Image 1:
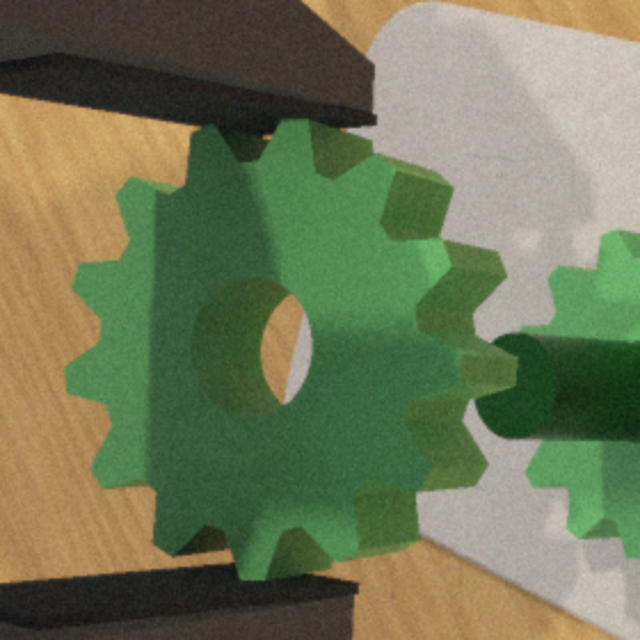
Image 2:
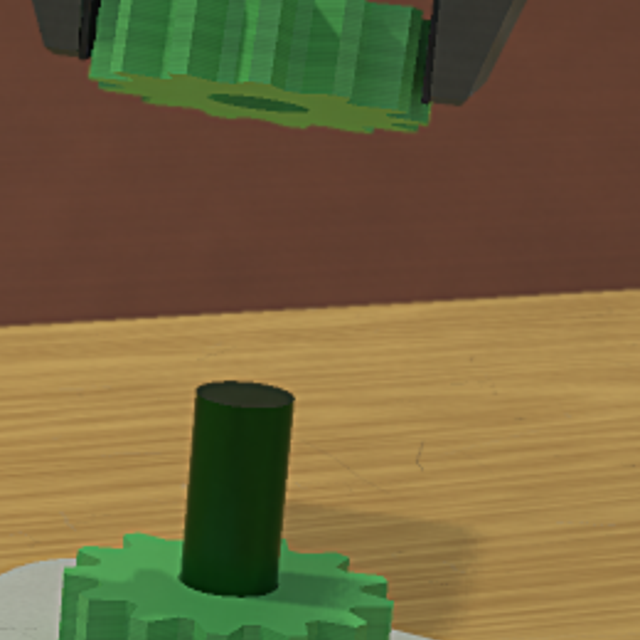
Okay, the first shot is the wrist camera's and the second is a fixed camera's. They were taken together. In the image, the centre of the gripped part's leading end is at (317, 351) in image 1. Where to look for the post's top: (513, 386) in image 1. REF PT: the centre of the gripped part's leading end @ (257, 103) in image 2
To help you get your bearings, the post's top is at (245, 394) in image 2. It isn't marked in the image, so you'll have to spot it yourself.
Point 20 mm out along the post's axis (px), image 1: (379, 380)
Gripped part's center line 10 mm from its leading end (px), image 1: (257, 347)
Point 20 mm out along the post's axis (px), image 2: (260, 220)
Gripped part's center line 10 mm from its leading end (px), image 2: (270, 14)
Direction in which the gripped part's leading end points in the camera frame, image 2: [-0.14, 0.99, 0.03]
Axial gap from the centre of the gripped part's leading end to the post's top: 32.2 mm
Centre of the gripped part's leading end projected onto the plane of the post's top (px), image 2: (233, 383)
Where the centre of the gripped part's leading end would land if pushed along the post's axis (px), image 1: (545, 365)
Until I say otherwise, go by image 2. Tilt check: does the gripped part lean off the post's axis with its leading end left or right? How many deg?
Left, 3 degrees
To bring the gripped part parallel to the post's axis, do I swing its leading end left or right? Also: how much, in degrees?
Right, 3 degrees
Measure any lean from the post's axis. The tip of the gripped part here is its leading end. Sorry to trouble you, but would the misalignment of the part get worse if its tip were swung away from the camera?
No
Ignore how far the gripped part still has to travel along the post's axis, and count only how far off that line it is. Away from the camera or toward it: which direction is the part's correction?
Toward the camera.
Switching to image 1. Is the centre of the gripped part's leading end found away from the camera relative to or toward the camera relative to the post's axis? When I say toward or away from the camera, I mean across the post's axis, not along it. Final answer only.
Toward
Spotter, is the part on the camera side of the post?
Yes
